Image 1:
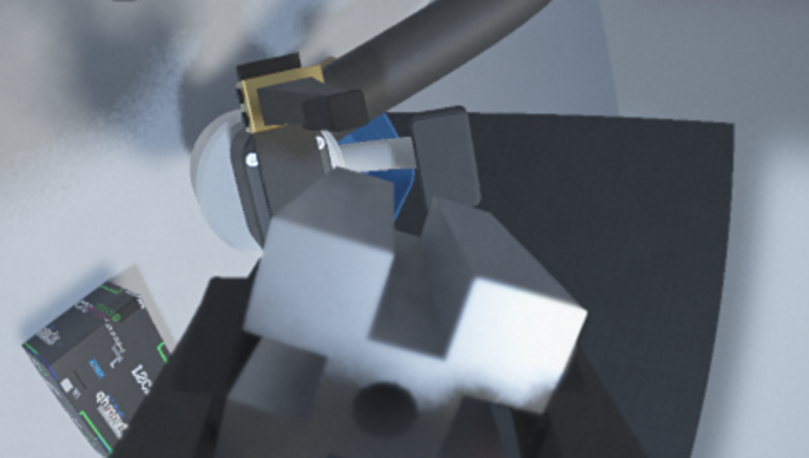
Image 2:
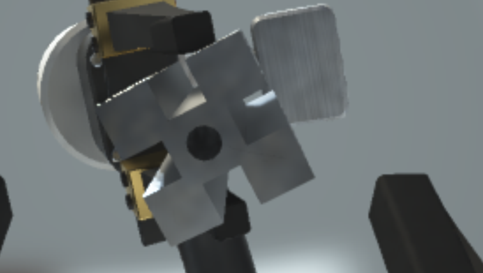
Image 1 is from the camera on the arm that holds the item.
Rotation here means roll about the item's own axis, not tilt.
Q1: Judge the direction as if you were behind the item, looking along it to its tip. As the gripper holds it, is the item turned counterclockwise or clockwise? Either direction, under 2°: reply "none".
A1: clockwise
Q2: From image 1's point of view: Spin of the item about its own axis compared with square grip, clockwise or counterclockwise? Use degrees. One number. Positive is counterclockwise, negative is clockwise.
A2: -17
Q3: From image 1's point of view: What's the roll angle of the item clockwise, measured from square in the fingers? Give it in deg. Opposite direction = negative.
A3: 17
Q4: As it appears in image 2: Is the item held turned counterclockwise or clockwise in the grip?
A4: counterclockwise
